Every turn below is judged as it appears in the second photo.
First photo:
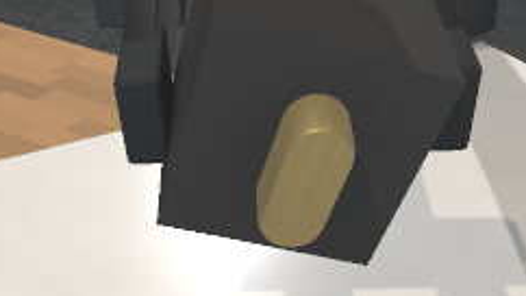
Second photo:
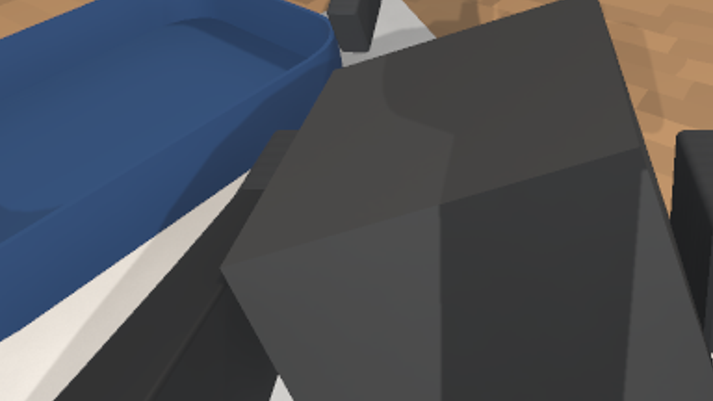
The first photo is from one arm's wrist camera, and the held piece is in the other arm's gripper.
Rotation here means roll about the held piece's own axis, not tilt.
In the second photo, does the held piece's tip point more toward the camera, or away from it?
away
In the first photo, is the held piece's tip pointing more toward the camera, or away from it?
toward
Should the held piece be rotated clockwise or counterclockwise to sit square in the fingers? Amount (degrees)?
clockwise, 18°
